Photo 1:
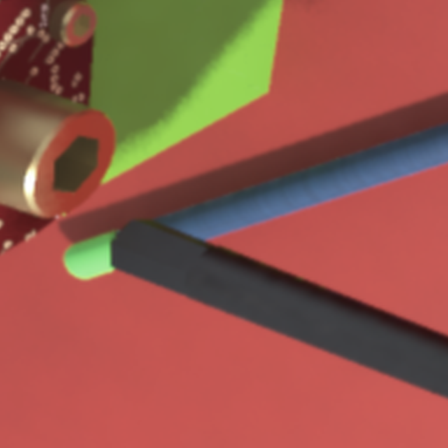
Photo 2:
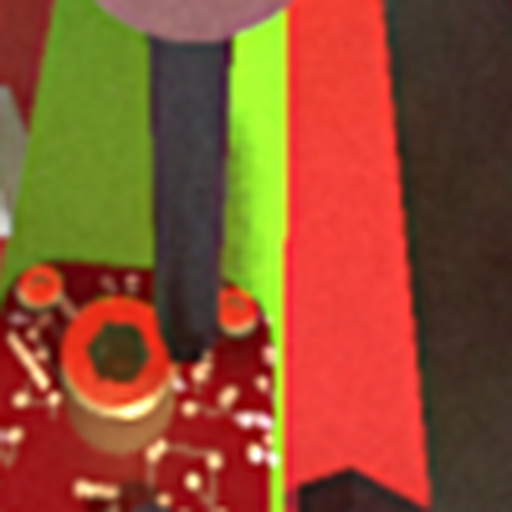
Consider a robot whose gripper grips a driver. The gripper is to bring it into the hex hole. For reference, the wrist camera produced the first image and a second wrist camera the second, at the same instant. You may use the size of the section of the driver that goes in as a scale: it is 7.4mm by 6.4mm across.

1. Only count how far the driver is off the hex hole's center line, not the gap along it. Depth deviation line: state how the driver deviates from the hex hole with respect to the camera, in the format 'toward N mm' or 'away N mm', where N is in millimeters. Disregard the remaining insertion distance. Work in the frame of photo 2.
toward 1.3 mm

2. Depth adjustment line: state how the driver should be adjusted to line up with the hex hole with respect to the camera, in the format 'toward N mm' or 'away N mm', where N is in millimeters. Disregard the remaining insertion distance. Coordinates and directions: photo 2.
away 1.3 mm

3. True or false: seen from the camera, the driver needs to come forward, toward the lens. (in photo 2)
False

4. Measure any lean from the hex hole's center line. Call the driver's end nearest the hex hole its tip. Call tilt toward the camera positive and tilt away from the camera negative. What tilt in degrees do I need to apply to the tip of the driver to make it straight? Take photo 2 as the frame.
+5°

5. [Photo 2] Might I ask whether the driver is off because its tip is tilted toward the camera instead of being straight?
No

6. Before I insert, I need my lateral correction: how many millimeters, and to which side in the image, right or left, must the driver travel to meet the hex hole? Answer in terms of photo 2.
8.1 mm, left

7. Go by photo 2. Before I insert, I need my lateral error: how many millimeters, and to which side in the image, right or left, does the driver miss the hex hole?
8.1 mm, right
